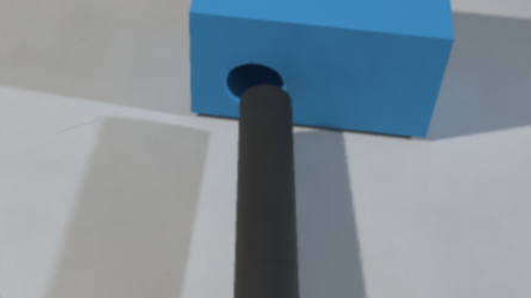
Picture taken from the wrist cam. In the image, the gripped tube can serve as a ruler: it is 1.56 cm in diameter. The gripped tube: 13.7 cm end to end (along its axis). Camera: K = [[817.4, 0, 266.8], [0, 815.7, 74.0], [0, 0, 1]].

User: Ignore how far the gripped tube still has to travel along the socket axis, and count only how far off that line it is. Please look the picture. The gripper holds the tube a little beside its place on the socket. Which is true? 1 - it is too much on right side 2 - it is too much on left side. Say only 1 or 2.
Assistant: 1

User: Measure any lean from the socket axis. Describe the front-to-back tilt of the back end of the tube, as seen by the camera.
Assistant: Leaning toward the camera

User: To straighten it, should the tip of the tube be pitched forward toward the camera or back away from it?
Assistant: The tip should be pitched forward toward the camera.

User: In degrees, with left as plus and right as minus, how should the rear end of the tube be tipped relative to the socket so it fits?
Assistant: +6°
